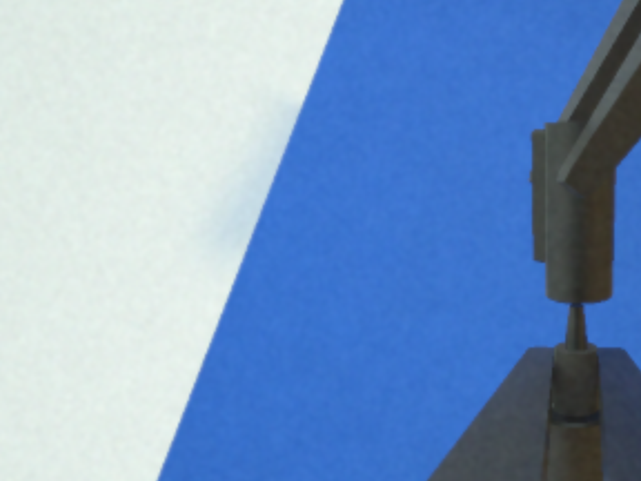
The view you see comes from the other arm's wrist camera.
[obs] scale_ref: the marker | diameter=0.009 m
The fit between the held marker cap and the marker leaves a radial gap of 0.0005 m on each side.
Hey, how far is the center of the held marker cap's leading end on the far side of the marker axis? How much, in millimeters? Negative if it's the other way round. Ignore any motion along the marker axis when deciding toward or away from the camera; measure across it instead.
0
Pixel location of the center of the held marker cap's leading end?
[579, 296]
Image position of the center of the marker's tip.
[576, 305]
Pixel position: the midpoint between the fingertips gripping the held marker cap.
[554, 189]
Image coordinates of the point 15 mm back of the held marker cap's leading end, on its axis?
[580, 211]
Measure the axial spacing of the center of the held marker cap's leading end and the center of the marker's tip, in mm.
2 mm
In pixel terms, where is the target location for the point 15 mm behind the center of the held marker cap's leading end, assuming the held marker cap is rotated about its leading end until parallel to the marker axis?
[579, 211]
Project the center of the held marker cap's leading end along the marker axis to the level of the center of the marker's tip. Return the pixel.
[578, 305]
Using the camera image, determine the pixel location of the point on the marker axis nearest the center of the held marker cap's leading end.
[576, 296]
